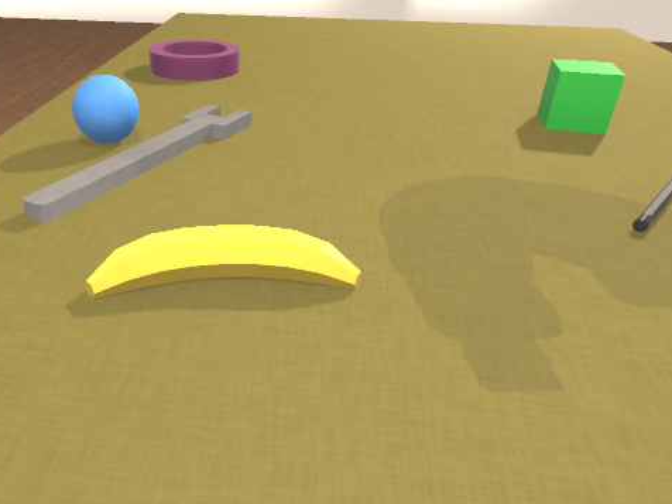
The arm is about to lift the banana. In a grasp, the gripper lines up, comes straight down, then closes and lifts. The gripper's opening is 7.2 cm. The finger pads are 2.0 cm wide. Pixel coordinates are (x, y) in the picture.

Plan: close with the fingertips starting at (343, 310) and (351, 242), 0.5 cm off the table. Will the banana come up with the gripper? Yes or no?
Yes
